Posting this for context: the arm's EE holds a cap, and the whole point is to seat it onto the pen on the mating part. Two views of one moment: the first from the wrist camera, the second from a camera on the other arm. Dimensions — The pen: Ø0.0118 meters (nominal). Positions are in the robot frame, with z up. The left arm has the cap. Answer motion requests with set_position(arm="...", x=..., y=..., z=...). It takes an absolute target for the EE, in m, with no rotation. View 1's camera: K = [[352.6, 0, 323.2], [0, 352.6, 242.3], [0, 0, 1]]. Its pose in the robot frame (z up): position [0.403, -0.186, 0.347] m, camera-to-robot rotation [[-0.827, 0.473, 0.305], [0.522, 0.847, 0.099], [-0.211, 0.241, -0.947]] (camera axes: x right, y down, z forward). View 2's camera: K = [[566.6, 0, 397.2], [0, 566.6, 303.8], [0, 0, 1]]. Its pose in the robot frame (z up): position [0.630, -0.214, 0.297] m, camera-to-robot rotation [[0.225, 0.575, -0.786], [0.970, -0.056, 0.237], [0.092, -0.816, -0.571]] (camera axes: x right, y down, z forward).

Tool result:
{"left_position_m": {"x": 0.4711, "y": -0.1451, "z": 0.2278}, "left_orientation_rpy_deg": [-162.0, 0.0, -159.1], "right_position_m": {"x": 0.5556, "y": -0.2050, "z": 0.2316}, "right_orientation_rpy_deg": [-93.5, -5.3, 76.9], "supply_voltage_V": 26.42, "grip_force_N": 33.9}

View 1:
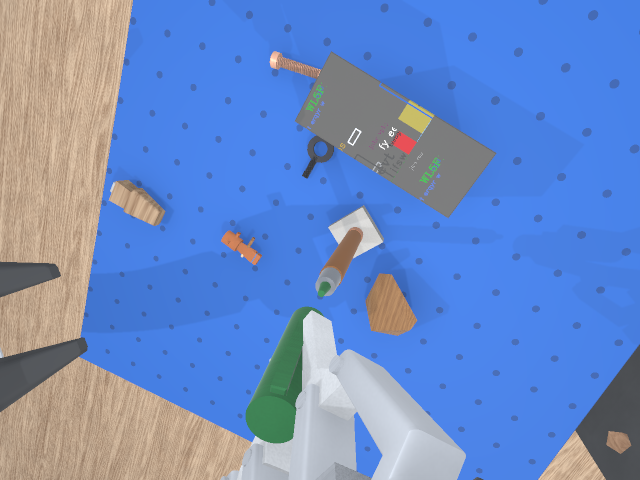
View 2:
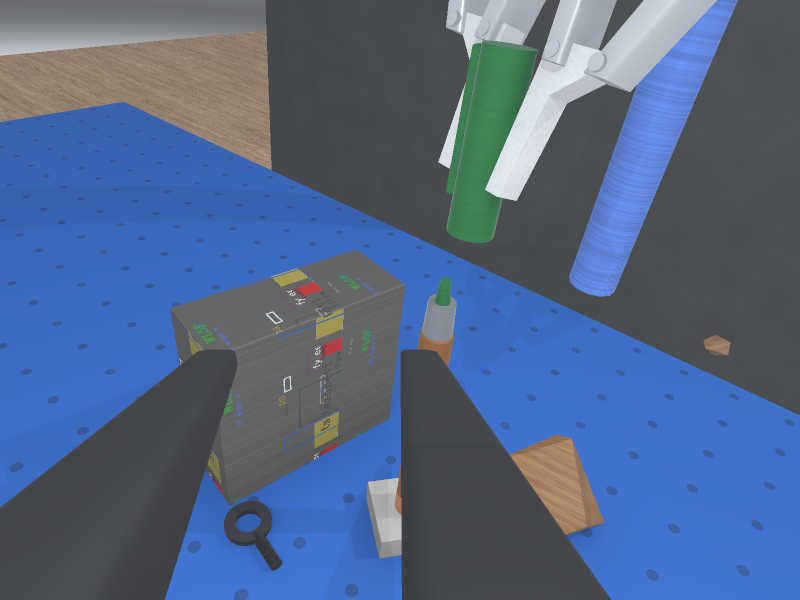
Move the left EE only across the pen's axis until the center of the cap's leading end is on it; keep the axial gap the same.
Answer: set_position(arm="left", x=0.4673, y=-0.1491, z=0.2278)
